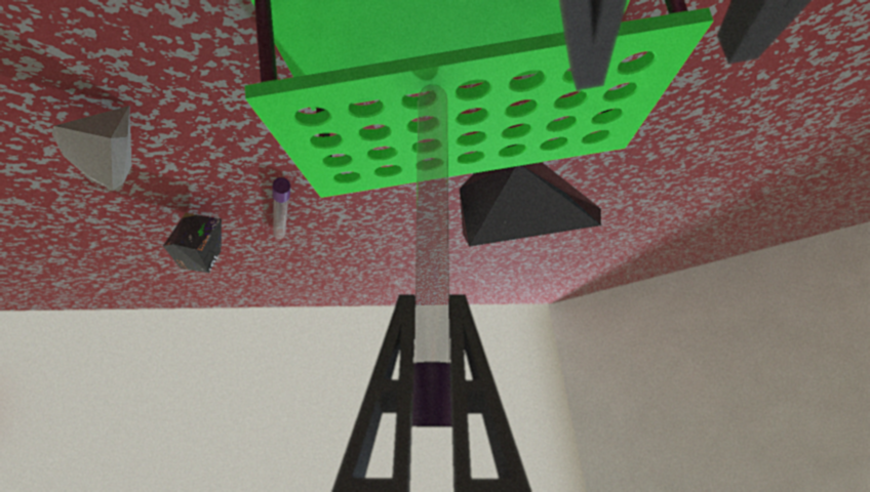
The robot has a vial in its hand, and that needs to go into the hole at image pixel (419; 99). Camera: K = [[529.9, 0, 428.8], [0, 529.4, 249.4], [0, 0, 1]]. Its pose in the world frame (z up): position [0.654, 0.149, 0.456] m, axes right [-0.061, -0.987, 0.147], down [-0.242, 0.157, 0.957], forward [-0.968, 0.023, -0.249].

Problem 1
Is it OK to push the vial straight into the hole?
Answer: No. Tilt the vial's rear end 8° to the right and 4° further from the camera, pivoting on its tip. Move the vial 4.5 mm to the left and 7.6 mm further from the camera. Then slide it straight in.
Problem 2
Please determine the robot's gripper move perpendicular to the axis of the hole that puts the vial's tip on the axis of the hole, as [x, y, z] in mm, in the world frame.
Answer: [-7.6, 4.4, 0.0]
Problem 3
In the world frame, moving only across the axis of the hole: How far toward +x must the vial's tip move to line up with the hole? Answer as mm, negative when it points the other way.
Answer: -7.6
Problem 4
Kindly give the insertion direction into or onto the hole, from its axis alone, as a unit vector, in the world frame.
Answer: [0.00, 0.00, -1.00]
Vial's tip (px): (432, 87)
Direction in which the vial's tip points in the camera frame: [0.00, -0.95, 0.31]
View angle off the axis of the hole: 60°
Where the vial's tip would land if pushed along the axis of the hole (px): (432, 83)
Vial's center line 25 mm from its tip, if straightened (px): (445, 165)
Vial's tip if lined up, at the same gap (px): (420, 102)
